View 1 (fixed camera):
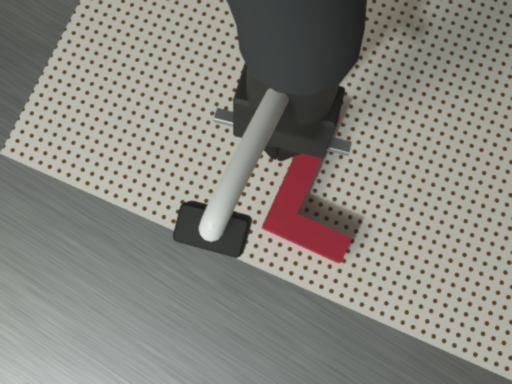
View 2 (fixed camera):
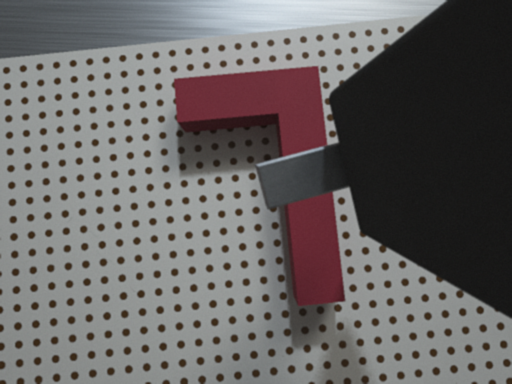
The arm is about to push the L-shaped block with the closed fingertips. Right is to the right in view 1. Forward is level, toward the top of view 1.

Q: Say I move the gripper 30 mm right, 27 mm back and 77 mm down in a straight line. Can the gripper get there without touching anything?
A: No
